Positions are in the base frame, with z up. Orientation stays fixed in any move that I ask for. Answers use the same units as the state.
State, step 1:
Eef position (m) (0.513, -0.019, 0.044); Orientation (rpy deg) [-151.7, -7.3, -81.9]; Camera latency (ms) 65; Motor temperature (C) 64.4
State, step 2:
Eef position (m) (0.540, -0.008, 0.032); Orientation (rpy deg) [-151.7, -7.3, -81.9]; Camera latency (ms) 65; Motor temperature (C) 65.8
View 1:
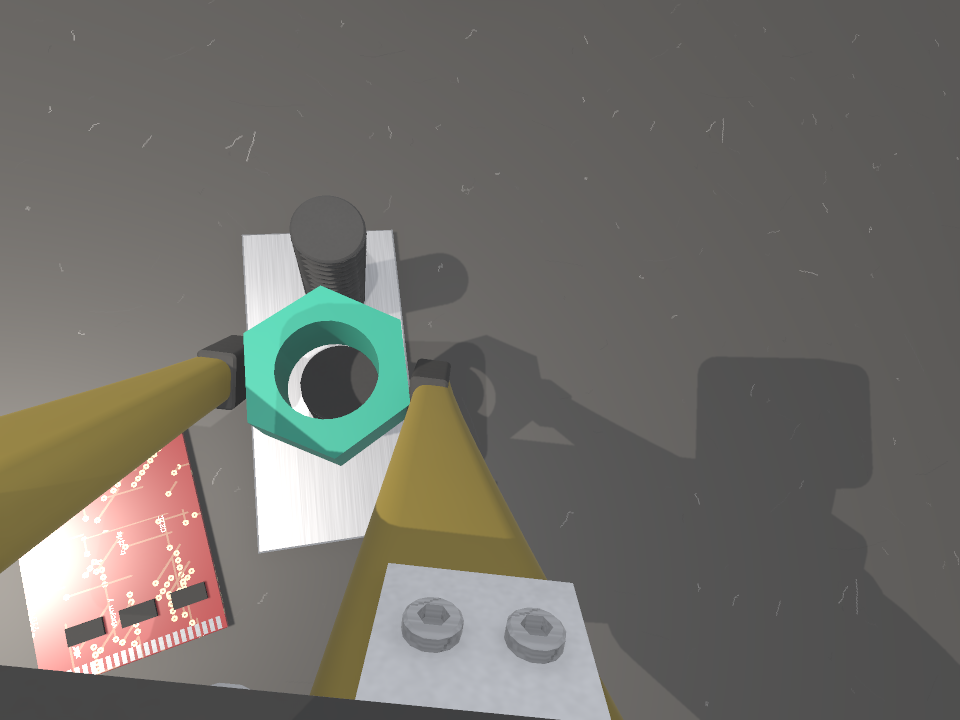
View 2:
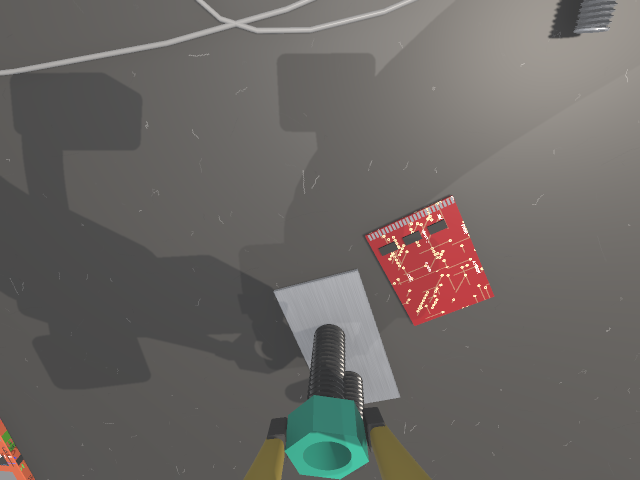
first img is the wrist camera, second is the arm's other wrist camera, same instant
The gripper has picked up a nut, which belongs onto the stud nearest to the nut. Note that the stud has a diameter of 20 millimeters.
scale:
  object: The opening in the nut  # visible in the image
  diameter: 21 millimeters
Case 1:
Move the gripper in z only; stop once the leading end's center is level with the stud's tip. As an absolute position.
(0.540, -0.008, 0.026)

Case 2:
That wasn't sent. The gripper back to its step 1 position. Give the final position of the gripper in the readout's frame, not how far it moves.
(0.513, -0.019, 0.044)

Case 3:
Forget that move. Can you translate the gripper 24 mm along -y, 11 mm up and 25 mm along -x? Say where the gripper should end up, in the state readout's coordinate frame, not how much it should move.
(0.515, -0.032, 0.043)
